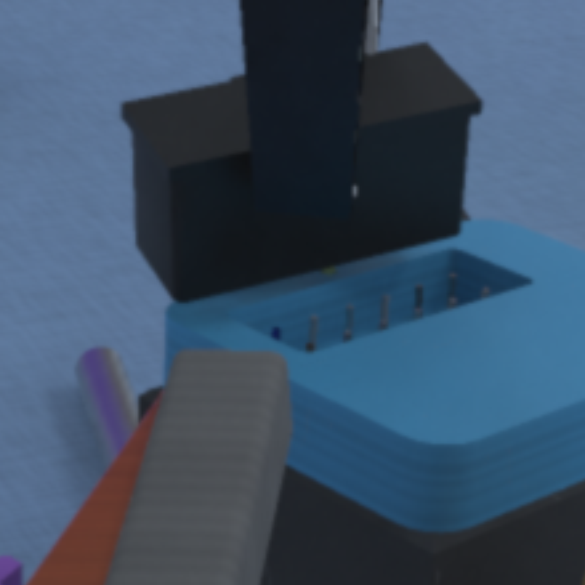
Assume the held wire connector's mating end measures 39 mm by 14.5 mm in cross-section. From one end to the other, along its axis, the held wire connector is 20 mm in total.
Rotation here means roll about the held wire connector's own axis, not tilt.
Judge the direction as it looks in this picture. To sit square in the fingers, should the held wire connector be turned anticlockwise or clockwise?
clockwise
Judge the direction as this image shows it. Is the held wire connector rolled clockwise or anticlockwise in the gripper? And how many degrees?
anticlockwise, 31°
